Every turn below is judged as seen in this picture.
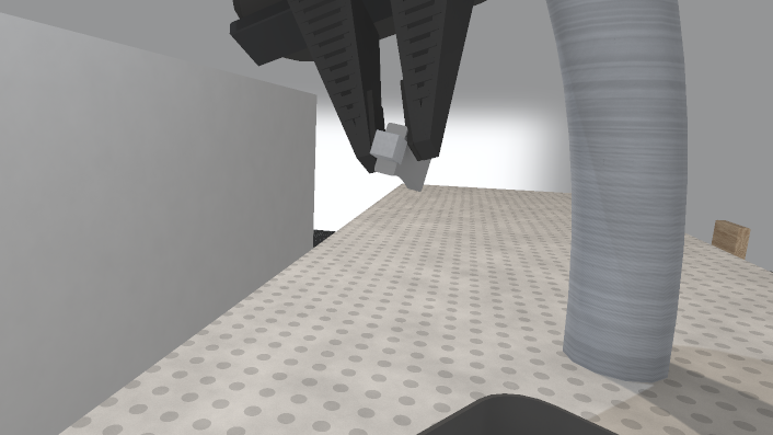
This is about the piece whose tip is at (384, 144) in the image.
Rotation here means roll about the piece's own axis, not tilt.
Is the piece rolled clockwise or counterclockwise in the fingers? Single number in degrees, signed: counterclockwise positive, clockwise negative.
-27

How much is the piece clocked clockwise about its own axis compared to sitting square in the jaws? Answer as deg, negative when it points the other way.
27
